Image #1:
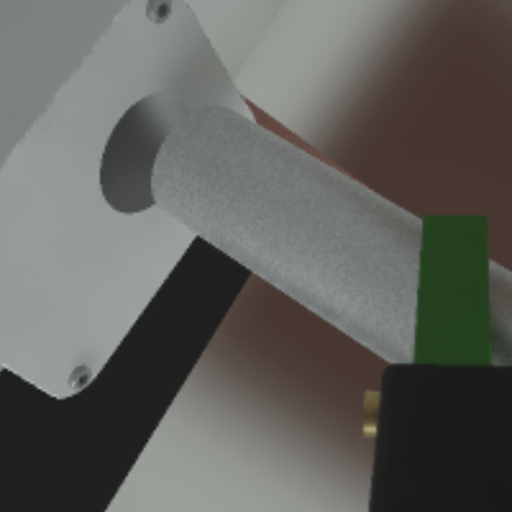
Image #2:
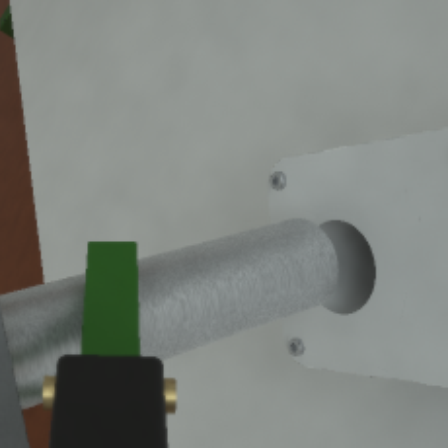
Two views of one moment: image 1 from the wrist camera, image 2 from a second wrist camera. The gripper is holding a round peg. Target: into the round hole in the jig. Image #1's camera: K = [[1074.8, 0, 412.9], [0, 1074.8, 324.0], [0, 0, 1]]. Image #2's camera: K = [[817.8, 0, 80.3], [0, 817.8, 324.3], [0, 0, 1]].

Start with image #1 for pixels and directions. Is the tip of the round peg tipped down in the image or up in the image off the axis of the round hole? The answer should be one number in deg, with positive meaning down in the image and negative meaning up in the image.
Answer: -4
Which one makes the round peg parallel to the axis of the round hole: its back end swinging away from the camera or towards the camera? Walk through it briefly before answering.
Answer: Tip at [199, 162]
50 mm back along its center line: [418, 298]
If it were straight, that would be at [437, 283]
The difference has a component of 8.6 px towards the camera
At about 2.16 px/mm, that's 8.6 / 2.16 = 4.0 mm
Its back end leans asin(4.0 / 50) = 5° that way, so its tip points away from the camera
Answer: Away
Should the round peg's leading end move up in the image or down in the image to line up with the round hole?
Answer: Down
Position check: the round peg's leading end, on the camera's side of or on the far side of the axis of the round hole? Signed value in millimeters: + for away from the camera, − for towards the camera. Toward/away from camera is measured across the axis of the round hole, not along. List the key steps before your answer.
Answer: Image #1: tip at [199, 162], round hole at [148, 153]
Image #2: tip at [301, 263], round hole at [338, 267]
Let g be the gap along the axis, d the offset away from image #1's camera, and s the offset downward in image #1
s ≈ -2.8 mm
In image #1 it looks 8.4 mm out along the axis: 0.81 g + 0.59 d + 0.01 s = 8.4
In image #2 it looks -2.8 mm across the axis (down is positive): -0.99 d - 0.13 s = -2.8
Solving: g = 8.1 mm, d = 3.2 mm
Answer: 3.2
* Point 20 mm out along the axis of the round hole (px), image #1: [235, 199]
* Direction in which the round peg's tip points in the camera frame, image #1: [-0.77, -0.49, 0.41]
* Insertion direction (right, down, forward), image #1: [-0.83, -0.44, 0.34]
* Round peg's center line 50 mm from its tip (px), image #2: [137, 313]
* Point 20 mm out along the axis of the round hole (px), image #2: [274, 281]
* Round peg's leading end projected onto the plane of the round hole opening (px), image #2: [326, 258]
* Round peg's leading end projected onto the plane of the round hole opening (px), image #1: [165, 144]
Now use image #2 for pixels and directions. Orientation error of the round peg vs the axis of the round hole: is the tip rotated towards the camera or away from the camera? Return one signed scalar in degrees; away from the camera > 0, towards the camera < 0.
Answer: 5
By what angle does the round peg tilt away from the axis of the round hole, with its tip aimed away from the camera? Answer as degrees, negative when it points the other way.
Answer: 5
